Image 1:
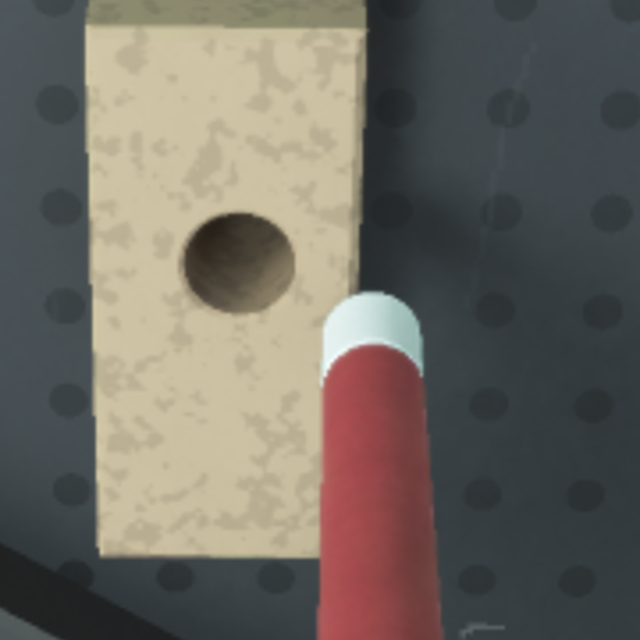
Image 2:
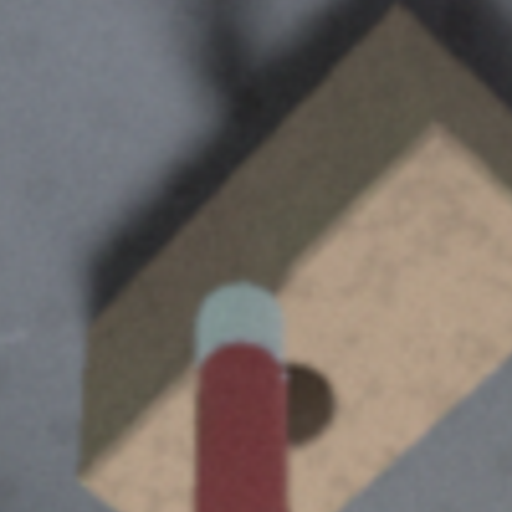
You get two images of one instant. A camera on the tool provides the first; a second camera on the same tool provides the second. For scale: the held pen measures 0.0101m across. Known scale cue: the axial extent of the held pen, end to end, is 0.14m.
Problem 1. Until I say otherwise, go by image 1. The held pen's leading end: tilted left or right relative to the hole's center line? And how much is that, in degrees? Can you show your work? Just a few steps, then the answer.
Leading end at [371, 334]
50 mm back along its center line: [378, 564]
If it were straight, that would be at [389, 602]
The difference has a component of 11.2 px left
At about 11.6 px/mm, that's 11.2 / 11.6 = 1.0 mm
Its tail end leans asin(1.0 / 50) = 1° that way, so its leading end points right
Answer: Right, 1 degree
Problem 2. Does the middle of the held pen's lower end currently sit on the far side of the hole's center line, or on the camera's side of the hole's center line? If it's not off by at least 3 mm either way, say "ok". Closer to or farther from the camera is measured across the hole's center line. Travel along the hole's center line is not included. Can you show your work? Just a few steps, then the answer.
Image 1: leading end at [371, 334], hole at [239, 266]
Image 2: leading end at [240, 318], hole at [288, 406]
Let g be the gap along the axis, d the offset away from image 1's camera, and s the offset to the right in image 1
s ≈ 13.6 mm
In image 1 it looks 6.5 mm out along the axis: 0.44 g + 0.9 d - 0.05 s = 6.5
In image 2 it looks -10.9 mm out along the axis: 0.47 g - 0.59 d - 0.66 s = -10.9
Solving: g = 3.7 mm, d = 6.2 mm
Answer: Far side
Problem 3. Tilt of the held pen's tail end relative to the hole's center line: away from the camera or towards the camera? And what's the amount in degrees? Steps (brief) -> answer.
Leading end at [371, 334]
50 mm back along its center line: [378, 564]
If it were straight, that would be at [389, 602]
The difference has a component of 36.9 px towards the camera
At about 9.67 px/mm, that's 36.9 / 9.67 = 3.8 mm
Its tail end leans asin(3.8 / 50) = 4° that way, so its leading end points away from the camera
Answer: Towards, 4 degrees
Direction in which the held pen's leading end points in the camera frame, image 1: [0.03, -0.47, 0.88]
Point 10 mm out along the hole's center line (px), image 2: [293, 446]
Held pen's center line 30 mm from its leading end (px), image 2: [241, 459]
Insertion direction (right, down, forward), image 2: [0.02, -0.59, 0.80]
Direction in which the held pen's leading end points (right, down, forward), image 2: [0.05, -0.65, 0.76]
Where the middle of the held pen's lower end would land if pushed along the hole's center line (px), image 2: [239, 305]
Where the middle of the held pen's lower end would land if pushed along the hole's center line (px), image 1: [370, 318]
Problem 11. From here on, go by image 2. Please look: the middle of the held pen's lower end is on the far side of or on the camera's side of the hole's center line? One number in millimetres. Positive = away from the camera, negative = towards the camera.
-14.2
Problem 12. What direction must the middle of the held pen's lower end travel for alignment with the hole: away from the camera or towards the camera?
Away
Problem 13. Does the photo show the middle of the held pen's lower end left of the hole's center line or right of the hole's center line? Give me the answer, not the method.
Left
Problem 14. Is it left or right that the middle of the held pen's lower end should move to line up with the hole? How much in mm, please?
Right, 4.6 mm
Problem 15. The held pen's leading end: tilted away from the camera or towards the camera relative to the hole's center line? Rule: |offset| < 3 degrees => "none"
Towards
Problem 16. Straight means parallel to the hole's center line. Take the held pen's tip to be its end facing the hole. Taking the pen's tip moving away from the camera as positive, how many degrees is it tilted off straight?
-4°
